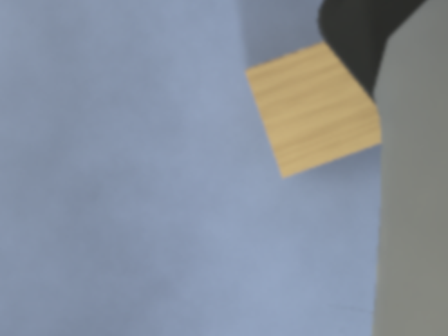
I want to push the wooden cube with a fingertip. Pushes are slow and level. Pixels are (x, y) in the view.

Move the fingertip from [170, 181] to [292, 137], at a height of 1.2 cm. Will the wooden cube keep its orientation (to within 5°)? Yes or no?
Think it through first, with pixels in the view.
In the view, it goes mostly right.
The center of mass is at [315, 102].
The push's line passes below the center of mass.
Pushing right, below the center of mass, turns it counterclockwise.
Answer: No
